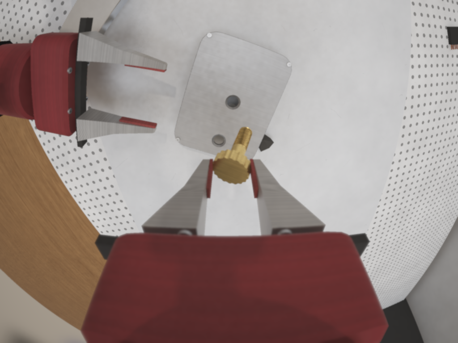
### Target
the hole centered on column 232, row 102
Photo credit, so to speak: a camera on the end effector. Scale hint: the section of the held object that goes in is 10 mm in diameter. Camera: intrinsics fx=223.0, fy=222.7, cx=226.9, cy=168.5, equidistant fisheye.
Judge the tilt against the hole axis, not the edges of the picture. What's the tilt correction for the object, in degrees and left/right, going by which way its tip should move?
20° left

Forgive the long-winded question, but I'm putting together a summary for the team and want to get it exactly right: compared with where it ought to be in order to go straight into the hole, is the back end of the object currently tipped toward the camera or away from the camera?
Away

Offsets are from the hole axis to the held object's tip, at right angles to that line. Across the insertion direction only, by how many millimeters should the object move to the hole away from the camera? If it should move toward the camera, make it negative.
-12.4 mm

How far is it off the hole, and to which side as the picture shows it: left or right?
6.7 mm to the right

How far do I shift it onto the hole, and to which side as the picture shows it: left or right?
6.7 mm to the left
